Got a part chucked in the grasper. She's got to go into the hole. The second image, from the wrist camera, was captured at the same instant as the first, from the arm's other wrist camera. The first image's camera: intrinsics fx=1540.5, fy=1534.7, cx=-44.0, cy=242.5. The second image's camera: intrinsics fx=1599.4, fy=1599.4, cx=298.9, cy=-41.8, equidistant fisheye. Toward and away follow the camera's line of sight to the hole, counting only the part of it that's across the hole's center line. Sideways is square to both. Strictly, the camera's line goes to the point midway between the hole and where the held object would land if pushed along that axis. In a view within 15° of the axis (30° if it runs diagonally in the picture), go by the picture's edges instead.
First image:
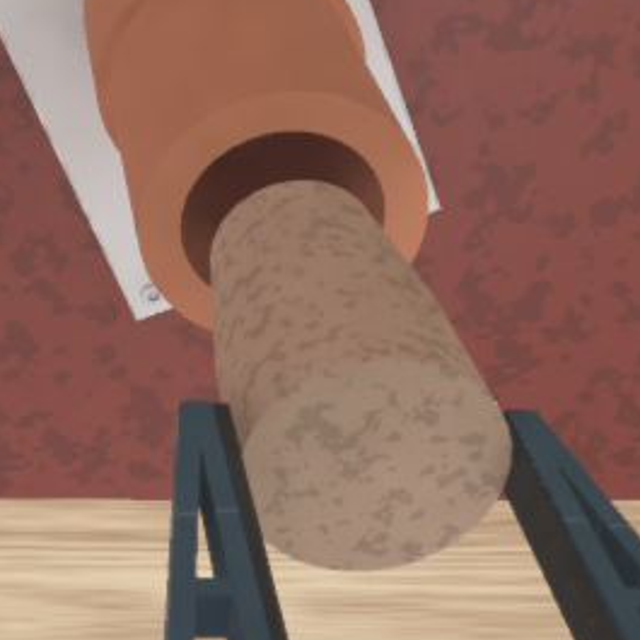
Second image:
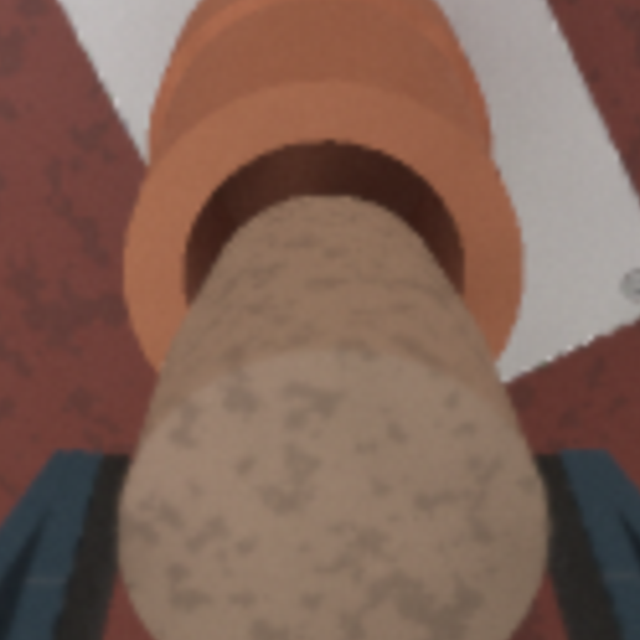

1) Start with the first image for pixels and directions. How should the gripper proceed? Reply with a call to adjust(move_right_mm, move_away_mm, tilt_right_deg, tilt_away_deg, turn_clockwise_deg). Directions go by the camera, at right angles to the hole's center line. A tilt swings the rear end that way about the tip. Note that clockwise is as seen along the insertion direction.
adjust(0.0, 0.0, 0, 0, 0)
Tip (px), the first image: [293, 253]
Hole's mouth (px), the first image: [282, 221]
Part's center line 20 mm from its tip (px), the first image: [325, 339]
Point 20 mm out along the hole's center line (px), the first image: [311, 301]
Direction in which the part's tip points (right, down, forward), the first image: [0.00, -0.51, 0.86]
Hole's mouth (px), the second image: [324, 276]
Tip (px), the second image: [325, 306]
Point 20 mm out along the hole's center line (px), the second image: [327, 356]
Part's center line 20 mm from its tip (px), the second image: [328, 395]
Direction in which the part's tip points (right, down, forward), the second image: [0.00, -0.15, 0.99]
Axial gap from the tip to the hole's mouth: 8 mm
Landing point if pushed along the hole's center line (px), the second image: [324, 276]
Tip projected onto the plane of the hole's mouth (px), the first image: [282, 222]

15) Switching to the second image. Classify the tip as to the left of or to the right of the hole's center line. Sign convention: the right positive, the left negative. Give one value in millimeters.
0
